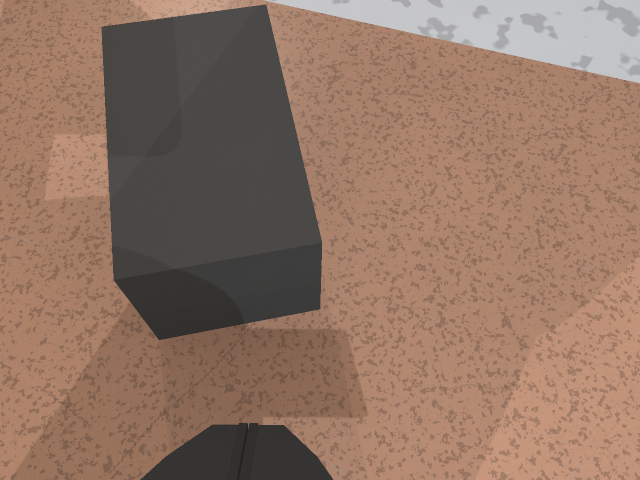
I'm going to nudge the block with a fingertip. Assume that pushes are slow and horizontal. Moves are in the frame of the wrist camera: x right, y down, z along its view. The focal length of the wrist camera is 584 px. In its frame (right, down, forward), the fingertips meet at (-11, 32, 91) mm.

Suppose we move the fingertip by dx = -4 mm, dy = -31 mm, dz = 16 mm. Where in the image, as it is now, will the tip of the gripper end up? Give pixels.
(236, 249)

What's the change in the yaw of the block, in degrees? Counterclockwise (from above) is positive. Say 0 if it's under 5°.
0
